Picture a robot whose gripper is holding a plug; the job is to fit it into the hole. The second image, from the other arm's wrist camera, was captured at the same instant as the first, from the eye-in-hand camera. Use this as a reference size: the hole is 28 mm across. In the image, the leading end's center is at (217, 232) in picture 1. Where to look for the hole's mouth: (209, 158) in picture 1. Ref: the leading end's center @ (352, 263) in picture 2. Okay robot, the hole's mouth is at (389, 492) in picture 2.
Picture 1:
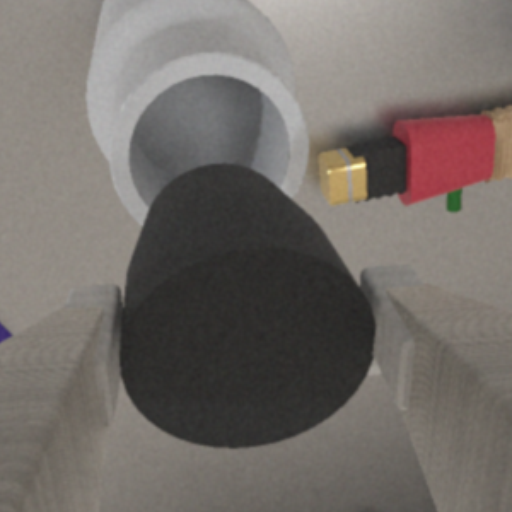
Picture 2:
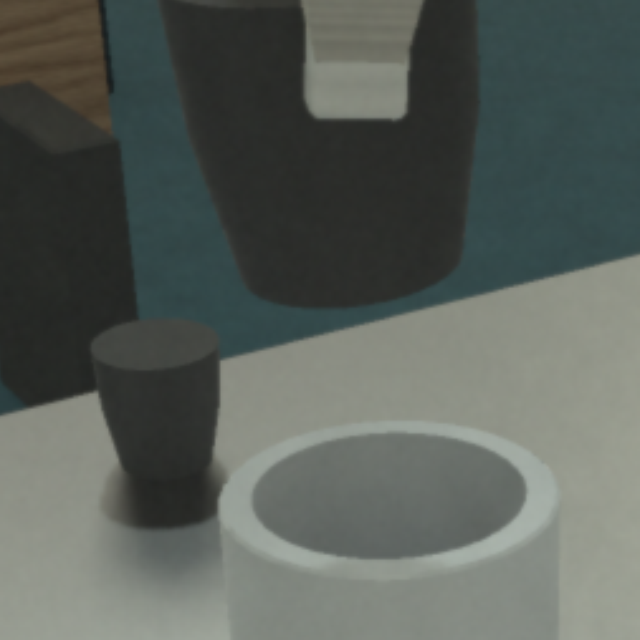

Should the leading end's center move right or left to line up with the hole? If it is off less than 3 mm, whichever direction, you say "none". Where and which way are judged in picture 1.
none

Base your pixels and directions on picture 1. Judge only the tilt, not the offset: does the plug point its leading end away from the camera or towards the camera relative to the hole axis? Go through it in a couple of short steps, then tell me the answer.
Leading end at (217, 232)
20 mm back along its center line: (237, 313)
If it were straight, that would be at (236, 303)
The difference has a component of 10.3 px away from the camera
At about 6.99 px/mm, that's 10.3 / 6.99 = 1.5 mm
Its tail end leans asin(1.5 / 20) = 4° that way, so its leading end points towards the camera
=> towards

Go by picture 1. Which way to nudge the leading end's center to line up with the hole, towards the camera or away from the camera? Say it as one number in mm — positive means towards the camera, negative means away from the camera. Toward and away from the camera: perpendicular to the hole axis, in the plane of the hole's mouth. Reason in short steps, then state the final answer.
Picture 1: leading end at (217, 232), hole at (209, 158)
Picture 2: leading end at (352, 263), hole at (389, 492)
Let g be the gap along the axis, d the offset away from picture 1's camera, and s the offset to the right in picture 1
s ≈ -2.1 mm
In picture 1 it looks 10.3 mm out along the axis: 0.34 g + 0.94 d + 0.02 s = 10.3
In picture 2 it looks 22.0 mm out along the axis: 0.89 g - 0.14 d - 0.43 s = 22.0
Solving: g = 24.1 mm, d = 2.3 mm
=> 2.3

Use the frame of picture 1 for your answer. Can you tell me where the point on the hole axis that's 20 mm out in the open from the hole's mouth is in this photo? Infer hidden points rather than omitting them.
(224, 203)

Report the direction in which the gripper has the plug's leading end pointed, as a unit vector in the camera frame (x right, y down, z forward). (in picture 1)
[-0.08, -0.59, 0.80]

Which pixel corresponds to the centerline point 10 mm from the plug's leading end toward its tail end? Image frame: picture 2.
(339, 162)

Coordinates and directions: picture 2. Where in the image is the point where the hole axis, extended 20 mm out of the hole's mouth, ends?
(381, 307)

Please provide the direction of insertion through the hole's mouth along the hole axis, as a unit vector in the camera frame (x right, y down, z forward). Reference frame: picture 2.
[0.03, 0.83, 0.56]

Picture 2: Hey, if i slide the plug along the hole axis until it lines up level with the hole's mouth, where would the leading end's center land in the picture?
(362, 487)

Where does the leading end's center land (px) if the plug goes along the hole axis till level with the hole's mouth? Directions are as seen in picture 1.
(201, 173)
